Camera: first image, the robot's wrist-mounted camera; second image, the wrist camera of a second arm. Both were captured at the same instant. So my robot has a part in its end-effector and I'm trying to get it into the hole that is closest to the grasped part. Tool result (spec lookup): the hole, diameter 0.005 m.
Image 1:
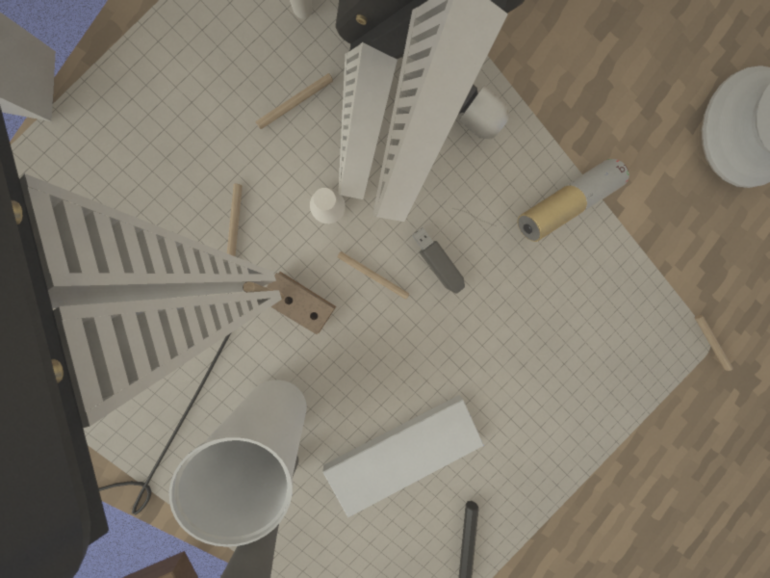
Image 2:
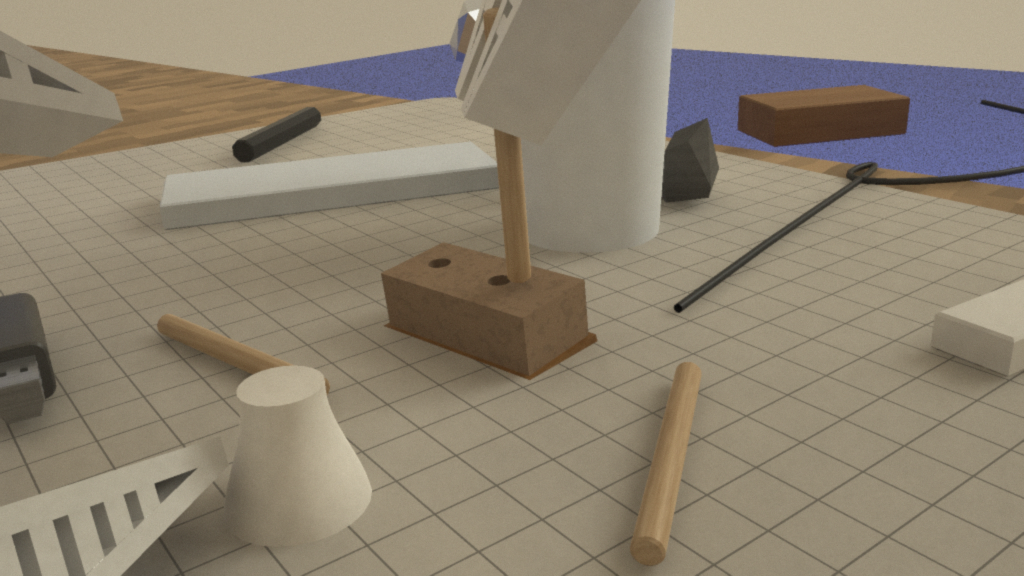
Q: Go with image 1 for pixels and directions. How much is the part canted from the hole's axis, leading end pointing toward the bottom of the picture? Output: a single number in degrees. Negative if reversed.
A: +7.0
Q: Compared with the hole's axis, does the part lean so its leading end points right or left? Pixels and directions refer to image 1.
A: right
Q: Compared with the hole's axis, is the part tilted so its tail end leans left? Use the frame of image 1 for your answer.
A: yes
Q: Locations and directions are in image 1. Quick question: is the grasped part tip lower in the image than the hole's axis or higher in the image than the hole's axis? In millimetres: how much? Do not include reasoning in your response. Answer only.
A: higher, 2 mm
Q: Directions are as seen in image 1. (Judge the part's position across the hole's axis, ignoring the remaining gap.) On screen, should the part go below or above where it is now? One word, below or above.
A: below
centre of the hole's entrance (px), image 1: (288, 300)
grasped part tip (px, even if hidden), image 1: (280, 296)
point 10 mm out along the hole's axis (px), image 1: (285, 301)
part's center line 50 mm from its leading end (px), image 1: (251, 288)
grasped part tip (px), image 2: (519, 277)
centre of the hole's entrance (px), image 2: (499, 280)
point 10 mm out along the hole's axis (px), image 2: (494, 235)
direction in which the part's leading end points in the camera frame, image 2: [0.08, 0.84, 0.54]
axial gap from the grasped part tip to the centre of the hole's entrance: 2 mm
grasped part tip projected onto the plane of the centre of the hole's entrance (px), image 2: (520, 284)
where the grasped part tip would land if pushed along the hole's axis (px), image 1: (280, 296)
